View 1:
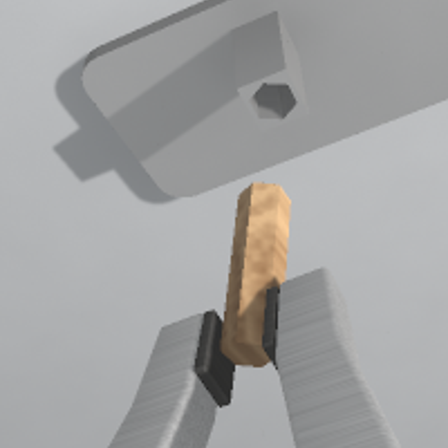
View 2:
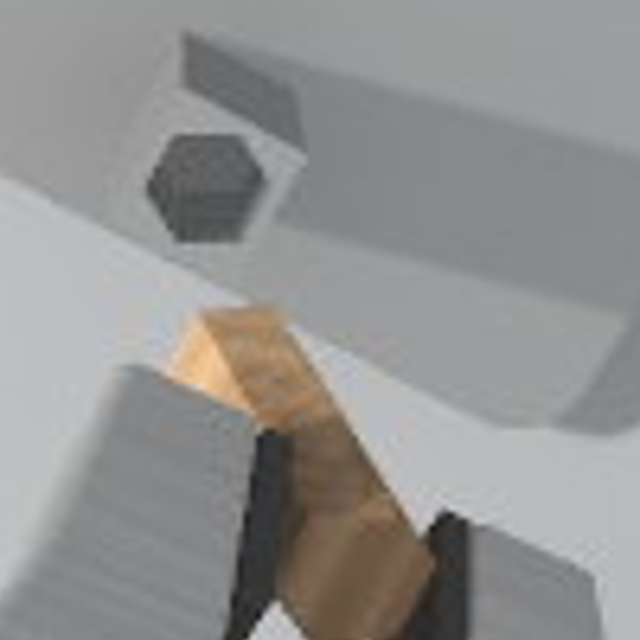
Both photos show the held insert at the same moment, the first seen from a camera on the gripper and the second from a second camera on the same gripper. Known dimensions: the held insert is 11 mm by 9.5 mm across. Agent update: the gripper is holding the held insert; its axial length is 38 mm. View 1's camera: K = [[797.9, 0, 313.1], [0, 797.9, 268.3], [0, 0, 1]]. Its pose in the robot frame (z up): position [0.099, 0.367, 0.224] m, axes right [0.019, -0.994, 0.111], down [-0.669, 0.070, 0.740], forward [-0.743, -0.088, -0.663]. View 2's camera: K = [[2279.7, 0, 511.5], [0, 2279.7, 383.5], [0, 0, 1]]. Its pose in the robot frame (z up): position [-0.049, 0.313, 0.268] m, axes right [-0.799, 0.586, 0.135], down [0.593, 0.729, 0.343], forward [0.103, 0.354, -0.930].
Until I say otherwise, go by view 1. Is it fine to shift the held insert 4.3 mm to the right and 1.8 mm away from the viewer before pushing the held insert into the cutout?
No. Swing the held insert's tail end 9° to the right and 6° toward the viewer, pivoting on its tip. Then make that move, and slide it straight in.
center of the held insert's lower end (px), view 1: (264, 196)
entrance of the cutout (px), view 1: (273, 101)
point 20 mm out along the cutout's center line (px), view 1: (280, 155)
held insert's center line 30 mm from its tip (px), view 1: (253, 318)
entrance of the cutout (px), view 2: (208, 188)
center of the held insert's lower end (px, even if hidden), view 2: (234, 362)
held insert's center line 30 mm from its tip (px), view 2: (327, 529)
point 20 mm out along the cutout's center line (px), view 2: (210, 253)
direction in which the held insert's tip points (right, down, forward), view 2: [-0.31, -0.37, 0.87]
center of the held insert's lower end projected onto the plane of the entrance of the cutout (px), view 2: (226, 235)
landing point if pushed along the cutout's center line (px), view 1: (254, 97)
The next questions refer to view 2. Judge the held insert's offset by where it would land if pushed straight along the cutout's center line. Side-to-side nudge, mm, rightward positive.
-1.4 mm
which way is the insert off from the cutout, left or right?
right
